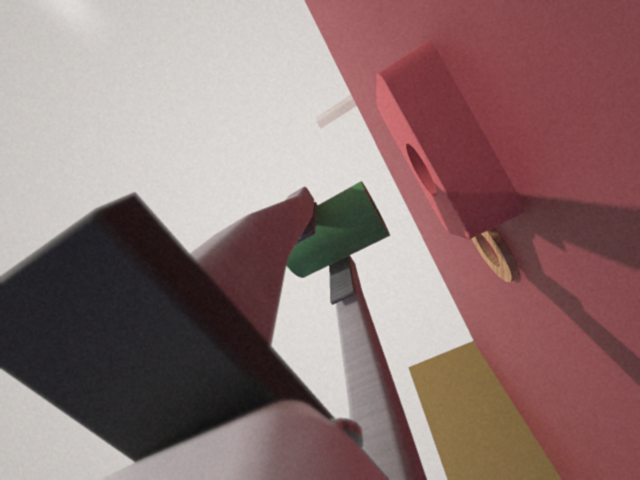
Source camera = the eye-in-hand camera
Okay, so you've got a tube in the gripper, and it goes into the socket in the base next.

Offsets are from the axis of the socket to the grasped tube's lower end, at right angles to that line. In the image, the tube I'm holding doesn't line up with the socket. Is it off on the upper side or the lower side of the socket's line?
lower

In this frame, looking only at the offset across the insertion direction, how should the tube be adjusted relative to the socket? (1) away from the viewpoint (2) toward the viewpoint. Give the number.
1

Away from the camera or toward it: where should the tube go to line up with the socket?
Away from it

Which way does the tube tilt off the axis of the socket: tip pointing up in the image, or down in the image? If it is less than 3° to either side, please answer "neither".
neither

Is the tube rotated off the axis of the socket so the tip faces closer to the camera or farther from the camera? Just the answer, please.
Closer

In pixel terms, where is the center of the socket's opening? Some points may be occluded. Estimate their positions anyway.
[420, 170]

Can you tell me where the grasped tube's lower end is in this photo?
[375, 208]

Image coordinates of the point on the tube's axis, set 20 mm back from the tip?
[338, 227]

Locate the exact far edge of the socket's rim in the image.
[416, 173]

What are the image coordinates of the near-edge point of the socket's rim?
[426, 166]

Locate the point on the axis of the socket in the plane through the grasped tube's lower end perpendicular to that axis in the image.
[370, 198]

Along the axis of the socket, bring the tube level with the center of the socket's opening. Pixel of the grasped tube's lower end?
[430, 178]
